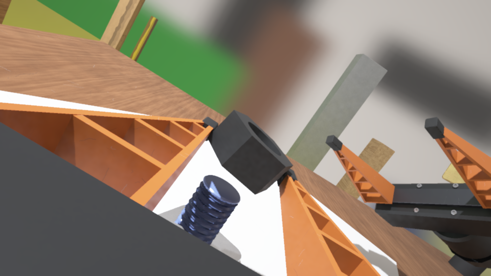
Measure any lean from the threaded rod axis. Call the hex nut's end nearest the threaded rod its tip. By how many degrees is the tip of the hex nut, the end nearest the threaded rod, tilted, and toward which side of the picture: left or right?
12° to the left

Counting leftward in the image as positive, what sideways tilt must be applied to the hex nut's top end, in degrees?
12°

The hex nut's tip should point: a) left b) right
b

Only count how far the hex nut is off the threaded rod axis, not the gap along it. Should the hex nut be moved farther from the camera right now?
No

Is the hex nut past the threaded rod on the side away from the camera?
Yes

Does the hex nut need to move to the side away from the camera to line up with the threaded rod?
No
